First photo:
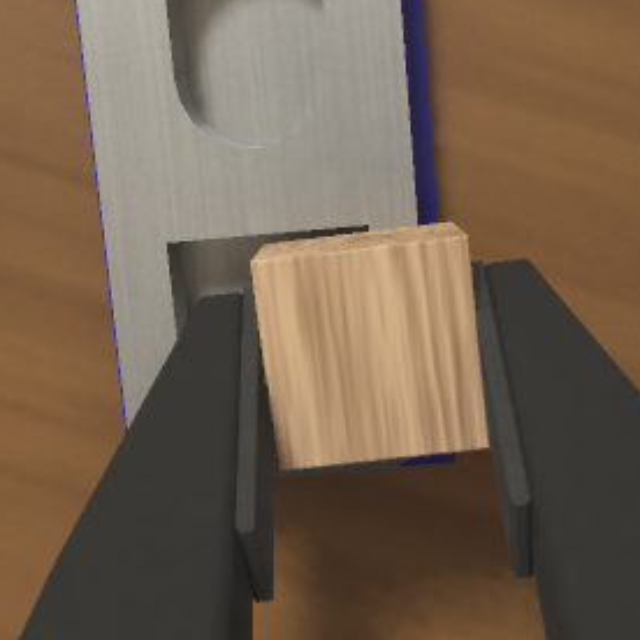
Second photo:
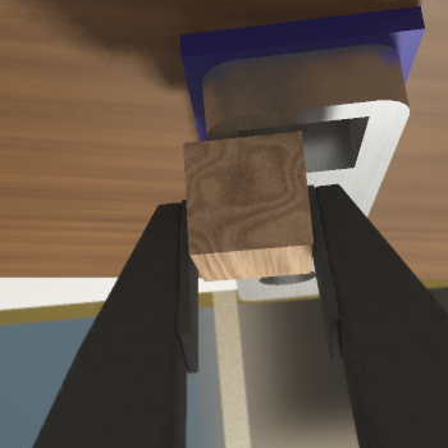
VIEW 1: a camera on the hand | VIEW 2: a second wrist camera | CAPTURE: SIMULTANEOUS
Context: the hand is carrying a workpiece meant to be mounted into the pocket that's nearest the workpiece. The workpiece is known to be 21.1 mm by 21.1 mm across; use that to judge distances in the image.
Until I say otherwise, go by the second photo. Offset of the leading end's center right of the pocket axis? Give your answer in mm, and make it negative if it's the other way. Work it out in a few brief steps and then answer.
Leading end at [245, 159], pocket at [300, 150]
Gap along the axis ≈ 0.5 mm
Pushed straight in, it lands at [245, 157]
Its miss has a component of 55.5 px left
Scale that way ≈ 5.26 px/mm
Offset = 55.5 / 5.26 = 10.6 mm
Answer: -10.6

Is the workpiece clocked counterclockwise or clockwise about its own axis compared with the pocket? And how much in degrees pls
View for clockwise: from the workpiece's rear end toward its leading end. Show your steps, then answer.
Across its leading end, its midline runs from [191, 165] to [300, 154]
Matched to the pocket, that would run from [191, 164] to [300, 154]
So it's rolled about 2° counterclockwise
Answer: Counterclockwise, 2°

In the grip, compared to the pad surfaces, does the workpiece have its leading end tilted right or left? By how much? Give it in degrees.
Right, 1°
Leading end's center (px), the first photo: [367, 325]
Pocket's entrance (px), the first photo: [276, 334]
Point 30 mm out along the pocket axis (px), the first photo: [250, 388]
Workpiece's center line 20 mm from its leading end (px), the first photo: [370, 354]
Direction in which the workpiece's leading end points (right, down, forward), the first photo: [0.05, -0.16, 0.99]
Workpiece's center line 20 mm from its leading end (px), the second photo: [253, 260]
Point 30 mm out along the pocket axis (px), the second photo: [321, 305]
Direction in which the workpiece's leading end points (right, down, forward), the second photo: [-0.06, -0.95, 0.30]
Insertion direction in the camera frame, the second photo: [-0.08, -0.95, 0.31]
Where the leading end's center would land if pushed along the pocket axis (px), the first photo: [367, 324]
